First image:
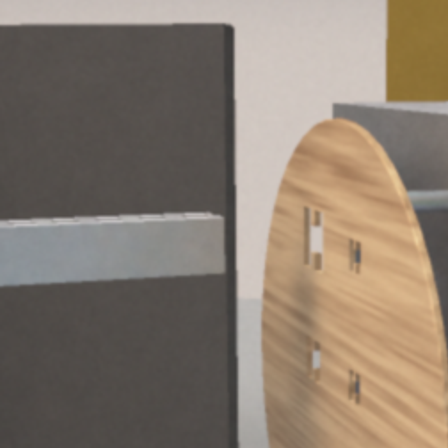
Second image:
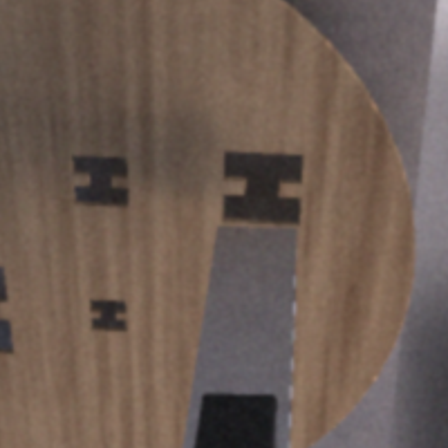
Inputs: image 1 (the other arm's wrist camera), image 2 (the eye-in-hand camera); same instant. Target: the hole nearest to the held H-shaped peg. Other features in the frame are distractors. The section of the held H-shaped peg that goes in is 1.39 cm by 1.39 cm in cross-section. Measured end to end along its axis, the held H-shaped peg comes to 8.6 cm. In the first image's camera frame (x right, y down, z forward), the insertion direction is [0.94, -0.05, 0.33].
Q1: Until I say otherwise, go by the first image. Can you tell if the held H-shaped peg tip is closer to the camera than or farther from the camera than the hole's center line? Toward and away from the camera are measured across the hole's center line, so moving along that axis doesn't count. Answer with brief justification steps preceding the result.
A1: The first image: leading end at [216, 242], hole at [313, 239]
The second image: leading end at [257, 260], hole at [261, 189]
Let g be the gap along the axis, d the offset away from the first image's camera, and s the offset downward in the first image
s ≈ -0.3 mm
In the first image it looks 24.3 mm out along the axis: 0.95 g + 0.31 d = 24.3
In the second image it looks 12.7 mm out along the axis: 0.46 g - 0.87 d + 0.18 s = 12.7
Solving: g = 25.9 mm, d = -1.0 mm
So: Closer
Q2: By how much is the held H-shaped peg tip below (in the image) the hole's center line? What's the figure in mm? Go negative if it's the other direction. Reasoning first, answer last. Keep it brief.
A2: Leading end at [216, 242], hole at [313, 239]
Gap along the axis ≈ 25.8 mm
Pushed straight in, it lands at [314, 238]
Its miss has a component of 1.3 px up in the image
Scale that way ≈ 3.86 px/mm
Offset = 1.3 / 3.86 = 0.3 mm
So: -0.3
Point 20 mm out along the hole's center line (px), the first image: [238, 242]
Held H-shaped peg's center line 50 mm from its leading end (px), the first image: [14, 252]
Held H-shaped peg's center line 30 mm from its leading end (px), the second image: [247, 365]
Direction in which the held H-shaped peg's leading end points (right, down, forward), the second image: [0.01, -0.55, 0.84]
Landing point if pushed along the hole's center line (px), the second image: [264, 192]
